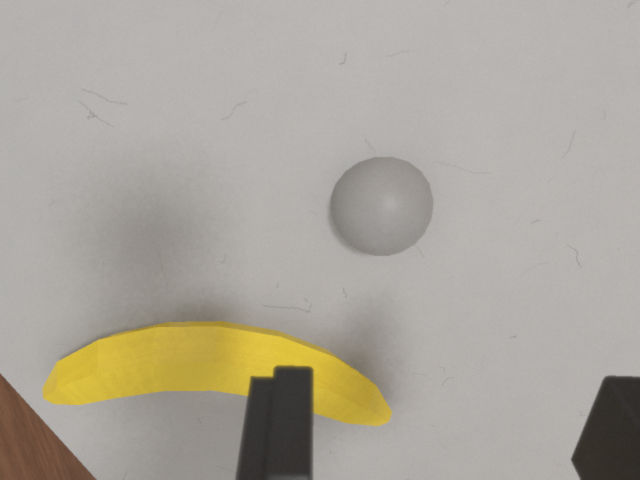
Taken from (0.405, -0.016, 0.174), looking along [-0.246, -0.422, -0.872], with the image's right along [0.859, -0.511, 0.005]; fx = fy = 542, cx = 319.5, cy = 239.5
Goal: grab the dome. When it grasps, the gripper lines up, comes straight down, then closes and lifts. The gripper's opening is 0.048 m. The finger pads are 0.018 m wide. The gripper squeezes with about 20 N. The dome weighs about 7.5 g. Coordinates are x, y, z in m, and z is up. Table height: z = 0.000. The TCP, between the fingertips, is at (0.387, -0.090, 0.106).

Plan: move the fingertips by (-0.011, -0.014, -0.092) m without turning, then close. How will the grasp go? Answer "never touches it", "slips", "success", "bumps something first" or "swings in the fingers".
slips

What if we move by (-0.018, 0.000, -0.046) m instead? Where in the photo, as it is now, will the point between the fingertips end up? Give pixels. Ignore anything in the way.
(345, 303)

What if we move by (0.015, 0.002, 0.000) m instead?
(524, 376)

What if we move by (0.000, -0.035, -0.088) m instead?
(435, 278)

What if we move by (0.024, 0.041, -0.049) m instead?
(424, 72)
